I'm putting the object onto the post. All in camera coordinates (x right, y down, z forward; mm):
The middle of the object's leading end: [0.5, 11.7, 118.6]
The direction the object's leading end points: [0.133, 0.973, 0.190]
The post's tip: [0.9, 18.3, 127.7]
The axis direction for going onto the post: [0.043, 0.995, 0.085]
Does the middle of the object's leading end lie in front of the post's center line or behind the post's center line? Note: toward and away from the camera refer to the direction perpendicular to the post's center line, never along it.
in front
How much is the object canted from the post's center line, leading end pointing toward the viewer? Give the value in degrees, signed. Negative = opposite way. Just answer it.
-6
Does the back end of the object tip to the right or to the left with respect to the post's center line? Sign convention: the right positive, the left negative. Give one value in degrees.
-5
